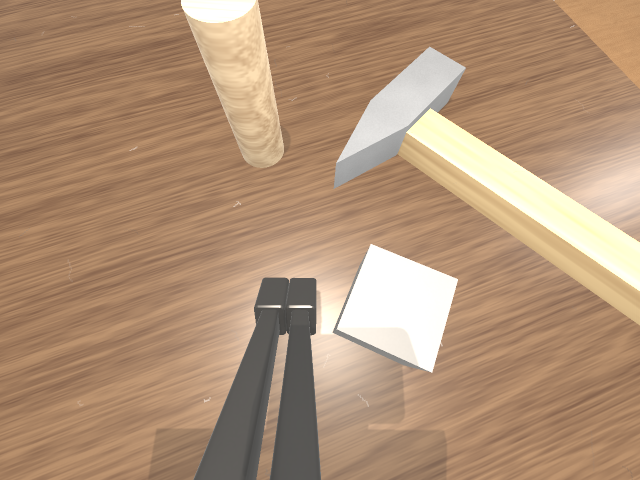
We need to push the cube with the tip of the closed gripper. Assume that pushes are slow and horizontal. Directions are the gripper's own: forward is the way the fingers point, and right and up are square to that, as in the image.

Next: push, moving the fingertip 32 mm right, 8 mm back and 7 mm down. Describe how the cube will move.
It slides, and turns counterclockwise by about 35° (seen from above).
